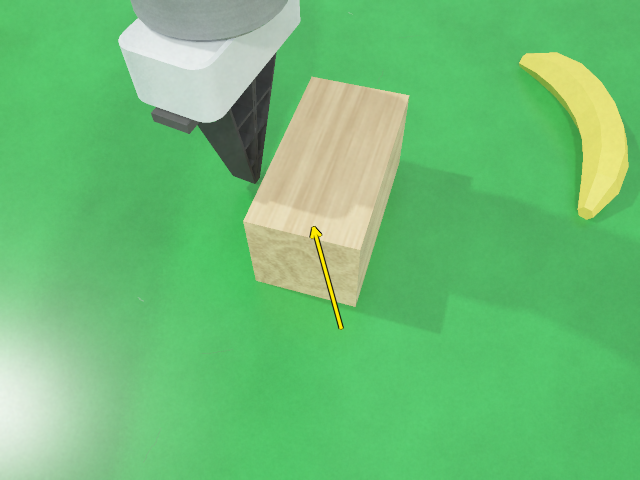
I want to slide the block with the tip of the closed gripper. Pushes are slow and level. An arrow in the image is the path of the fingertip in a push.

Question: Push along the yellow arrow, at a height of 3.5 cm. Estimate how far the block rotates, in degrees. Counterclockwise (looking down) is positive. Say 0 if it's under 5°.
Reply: -10
